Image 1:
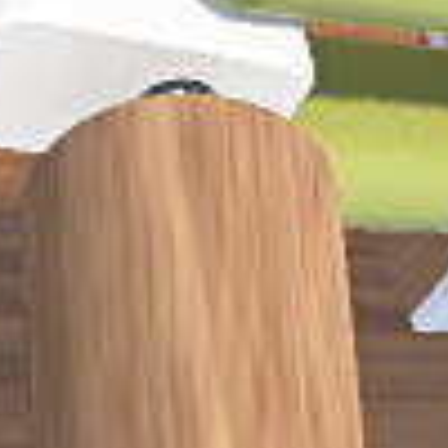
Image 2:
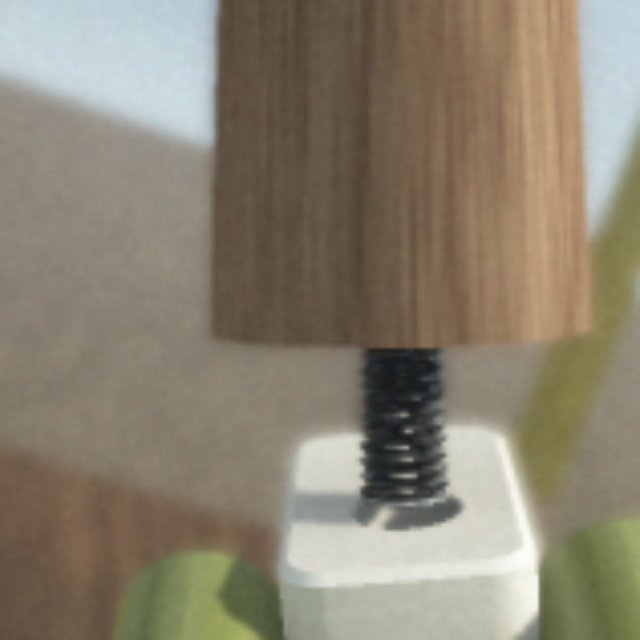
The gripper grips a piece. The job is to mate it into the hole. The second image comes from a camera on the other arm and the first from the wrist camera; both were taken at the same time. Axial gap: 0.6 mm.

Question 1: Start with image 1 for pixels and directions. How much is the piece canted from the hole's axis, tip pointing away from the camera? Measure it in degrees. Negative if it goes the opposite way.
8
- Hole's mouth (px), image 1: (174, 110)
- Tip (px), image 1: (174, 115)
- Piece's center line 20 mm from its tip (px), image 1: (186, 299)
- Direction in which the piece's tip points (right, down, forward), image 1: [-0.11, -0.79, 0.60]
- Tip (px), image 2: (404, 499)
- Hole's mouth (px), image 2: (406, 509)
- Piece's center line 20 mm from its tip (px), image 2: (399, 188)
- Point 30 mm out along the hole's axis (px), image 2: (373, 41)
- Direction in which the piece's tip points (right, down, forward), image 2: [0.01, 1.00, 0.07]
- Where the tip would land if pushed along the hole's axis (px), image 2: (405, 508)
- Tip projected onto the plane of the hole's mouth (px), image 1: (173, 110)
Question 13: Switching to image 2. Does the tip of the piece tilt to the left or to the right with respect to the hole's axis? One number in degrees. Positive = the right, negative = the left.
-3
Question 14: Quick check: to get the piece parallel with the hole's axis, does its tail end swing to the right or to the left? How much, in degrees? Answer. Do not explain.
3° left
